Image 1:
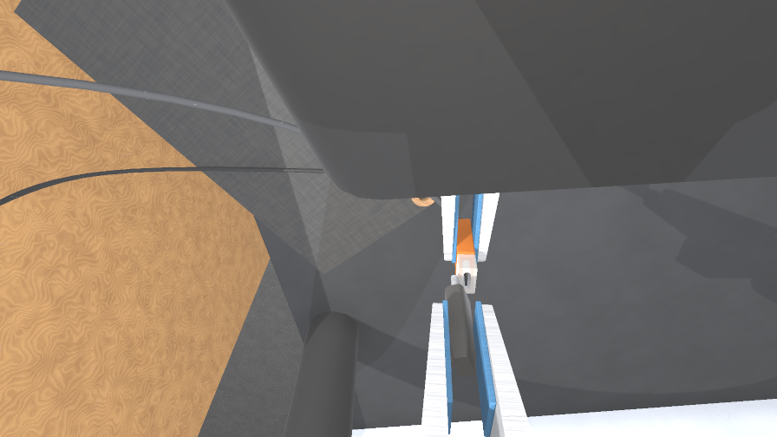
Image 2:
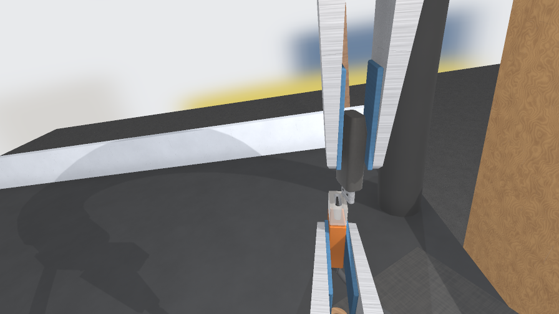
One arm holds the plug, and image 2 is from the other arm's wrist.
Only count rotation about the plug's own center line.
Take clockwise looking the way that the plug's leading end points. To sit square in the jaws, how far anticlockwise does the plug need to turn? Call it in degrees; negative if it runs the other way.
-19.9
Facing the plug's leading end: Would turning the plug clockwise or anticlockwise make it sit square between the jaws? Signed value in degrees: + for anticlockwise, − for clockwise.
+19.9
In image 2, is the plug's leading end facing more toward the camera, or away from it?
away
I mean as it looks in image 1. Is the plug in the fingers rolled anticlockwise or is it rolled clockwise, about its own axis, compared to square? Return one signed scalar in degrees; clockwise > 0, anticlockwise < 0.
-19.9
